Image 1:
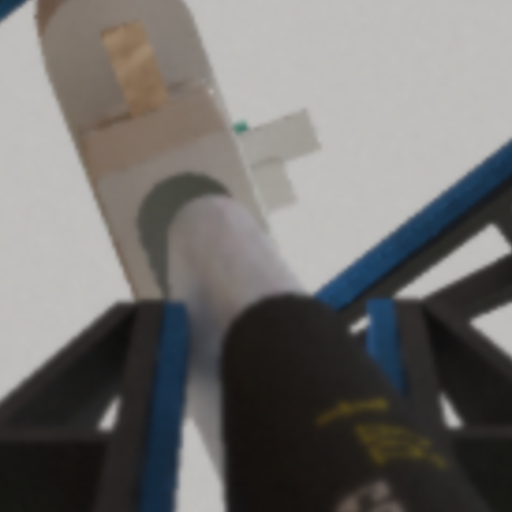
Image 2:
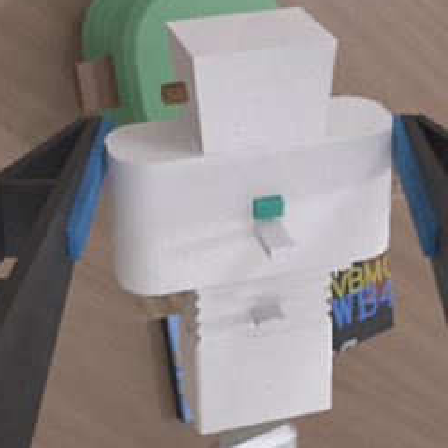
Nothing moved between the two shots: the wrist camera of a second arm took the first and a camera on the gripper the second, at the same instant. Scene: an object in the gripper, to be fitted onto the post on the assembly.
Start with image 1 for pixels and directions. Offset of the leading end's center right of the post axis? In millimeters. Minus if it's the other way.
0.5

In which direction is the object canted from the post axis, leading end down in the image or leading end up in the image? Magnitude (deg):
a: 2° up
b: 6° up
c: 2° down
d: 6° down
c

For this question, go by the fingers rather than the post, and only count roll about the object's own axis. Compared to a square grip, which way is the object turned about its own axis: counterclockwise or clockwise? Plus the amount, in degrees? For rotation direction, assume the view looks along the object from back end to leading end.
Counterclockwise, 17°

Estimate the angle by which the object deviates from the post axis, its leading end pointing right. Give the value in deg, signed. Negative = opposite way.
-1

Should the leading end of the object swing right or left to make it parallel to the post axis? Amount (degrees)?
Right, 1°

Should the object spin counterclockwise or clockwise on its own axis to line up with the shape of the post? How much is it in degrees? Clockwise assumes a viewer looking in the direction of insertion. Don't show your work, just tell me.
Counterclockwise, 18°

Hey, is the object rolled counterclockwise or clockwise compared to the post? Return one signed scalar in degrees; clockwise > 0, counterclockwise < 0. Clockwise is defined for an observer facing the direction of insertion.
18

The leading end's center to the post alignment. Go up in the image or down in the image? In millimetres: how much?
0.0 mm
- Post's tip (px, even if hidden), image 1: (211, 295)
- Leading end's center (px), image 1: (208, 277)
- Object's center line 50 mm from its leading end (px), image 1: (155, 143)
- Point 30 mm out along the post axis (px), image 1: (167, 216)
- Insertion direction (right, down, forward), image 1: [0.14, 0.20, -0.97]
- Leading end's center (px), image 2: (255, 400)
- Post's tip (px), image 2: (253, 430)
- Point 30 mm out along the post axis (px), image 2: (253, 255)
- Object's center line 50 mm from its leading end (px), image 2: (250, 91)
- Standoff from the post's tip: 5.8 mm
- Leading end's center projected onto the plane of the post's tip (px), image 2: (255, 432)
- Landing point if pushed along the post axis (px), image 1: (218, 294)

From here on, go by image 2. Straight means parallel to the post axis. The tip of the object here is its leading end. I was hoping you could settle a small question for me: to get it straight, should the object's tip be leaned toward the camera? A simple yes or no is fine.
Yes

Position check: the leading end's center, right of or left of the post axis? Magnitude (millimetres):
Right, 0.3 mm

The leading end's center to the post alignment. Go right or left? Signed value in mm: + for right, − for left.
-0.3
